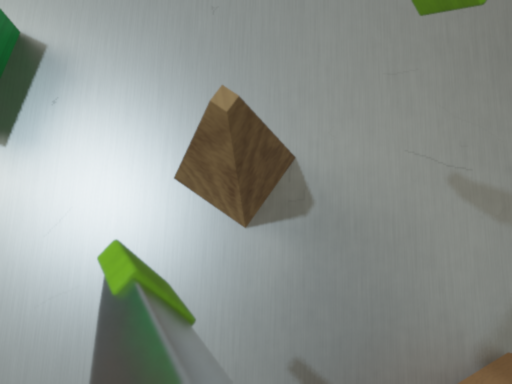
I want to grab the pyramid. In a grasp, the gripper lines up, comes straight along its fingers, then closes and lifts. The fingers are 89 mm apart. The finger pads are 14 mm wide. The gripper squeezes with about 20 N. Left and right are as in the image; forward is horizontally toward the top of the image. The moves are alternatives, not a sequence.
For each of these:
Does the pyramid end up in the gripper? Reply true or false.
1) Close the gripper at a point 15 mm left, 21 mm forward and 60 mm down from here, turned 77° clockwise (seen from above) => true
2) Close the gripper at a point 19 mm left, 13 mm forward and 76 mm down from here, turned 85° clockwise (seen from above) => true
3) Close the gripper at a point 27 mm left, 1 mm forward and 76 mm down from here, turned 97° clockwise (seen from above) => false
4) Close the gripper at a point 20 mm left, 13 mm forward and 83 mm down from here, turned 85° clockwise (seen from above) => true
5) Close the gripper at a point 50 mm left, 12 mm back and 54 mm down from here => false
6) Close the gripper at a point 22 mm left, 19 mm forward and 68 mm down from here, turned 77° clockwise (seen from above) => true
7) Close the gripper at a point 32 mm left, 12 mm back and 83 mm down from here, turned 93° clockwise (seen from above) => false
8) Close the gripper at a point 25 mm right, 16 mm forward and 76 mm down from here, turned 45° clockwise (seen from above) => false
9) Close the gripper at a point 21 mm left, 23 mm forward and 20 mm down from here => false
